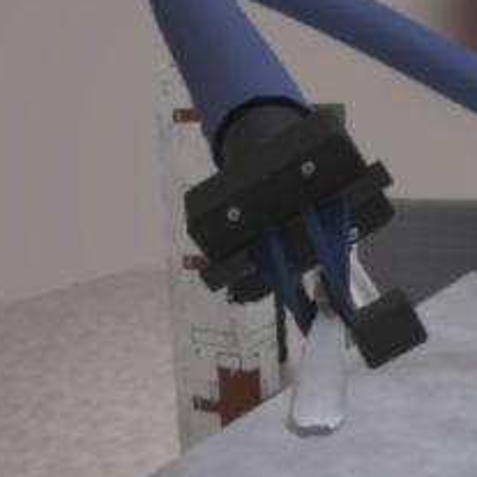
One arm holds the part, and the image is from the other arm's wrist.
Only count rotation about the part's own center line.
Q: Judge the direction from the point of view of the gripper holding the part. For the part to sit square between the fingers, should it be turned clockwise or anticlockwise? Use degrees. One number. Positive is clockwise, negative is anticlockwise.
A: 28.7
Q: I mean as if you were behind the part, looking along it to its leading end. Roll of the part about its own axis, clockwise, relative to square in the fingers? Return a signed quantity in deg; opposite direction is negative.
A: -28.7
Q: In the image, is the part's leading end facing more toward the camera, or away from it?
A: Toward
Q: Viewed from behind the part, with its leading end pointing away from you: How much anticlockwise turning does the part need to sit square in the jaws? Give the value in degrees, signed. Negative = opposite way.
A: -28.7
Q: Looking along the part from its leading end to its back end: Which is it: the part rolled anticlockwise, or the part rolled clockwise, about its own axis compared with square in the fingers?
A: Clockwise
